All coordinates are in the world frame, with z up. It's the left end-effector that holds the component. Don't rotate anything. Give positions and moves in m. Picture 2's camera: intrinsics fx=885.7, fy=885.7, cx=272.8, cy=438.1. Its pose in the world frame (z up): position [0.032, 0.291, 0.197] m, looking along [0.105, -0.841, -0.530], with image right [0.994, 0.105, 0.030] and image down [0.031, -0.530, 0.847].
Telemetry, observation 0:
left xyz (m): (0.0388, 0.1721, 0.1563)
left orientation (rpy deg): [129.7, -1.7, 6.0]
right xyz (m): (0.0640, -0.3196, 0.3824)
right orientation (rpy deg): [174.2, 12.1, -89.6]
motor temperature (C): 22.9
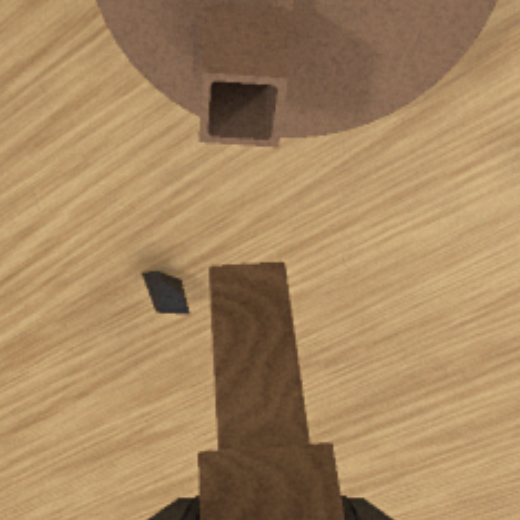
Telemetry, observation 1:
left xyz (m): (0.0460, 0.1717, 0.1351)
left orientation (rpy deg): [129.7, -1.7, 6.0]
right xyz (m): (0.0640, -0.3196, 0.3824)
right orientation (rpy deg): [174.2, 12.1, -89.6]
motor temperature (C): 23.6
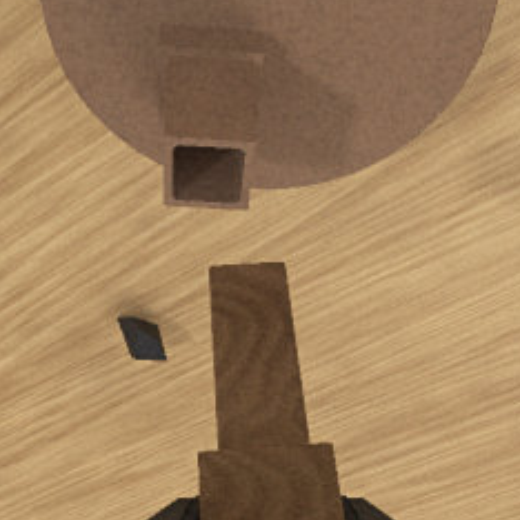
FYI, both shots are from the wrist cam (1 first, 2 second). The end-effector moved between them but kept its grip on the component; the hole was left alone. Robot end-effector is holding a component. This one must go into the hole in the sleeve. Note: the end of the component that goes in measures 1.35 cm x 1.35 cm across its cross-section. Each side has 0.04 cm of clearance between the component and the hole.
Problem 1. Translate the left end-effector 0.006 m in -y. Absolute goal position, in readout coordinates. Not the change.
(0.0460, 0.1657, 0.1351)
